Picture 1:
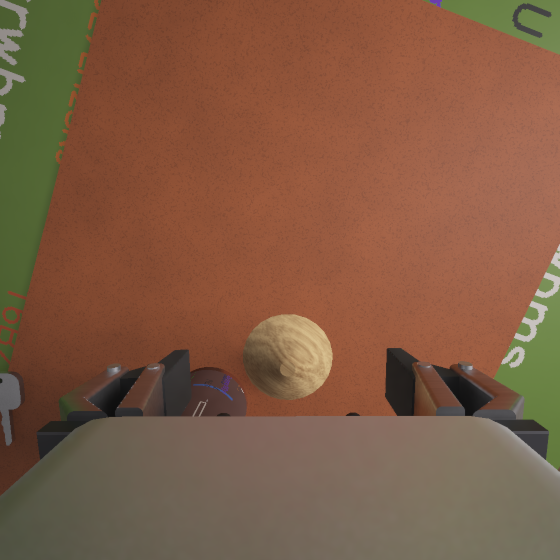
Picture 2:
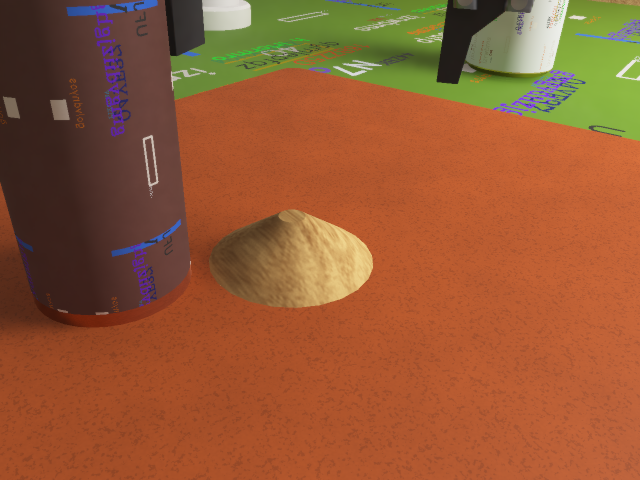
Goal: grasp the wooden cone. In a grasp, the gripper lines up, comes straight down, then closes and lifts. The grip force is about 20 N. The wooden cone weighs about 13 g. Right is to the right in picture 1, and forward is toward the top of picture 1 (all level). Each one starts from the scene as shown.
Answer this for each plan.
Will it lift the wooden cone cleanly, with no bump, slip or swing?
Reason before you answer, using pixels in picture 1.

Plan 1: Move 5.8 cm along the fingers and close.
Open fingertips: (218, 335) and (356, 333)
Their height above the table: 1.2 cm
Way in: clear.
The fingers overlap it by 0.4 cm from their tips.
They meet a corner or a slope.
That's too steep for friction to hold.
Answer: No

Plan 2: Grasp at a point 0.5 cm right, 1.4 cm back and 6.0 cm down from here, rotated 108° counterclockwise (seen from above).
Open fingertips: (272, 290) and (315, 413)
Their height above the table: 0.9 cm
Way in: clear.
The fingers overlap it by 0.9 cm from their tips.
They meet a corner or a slope.
That's too steep for friction to hold.
Answer: No
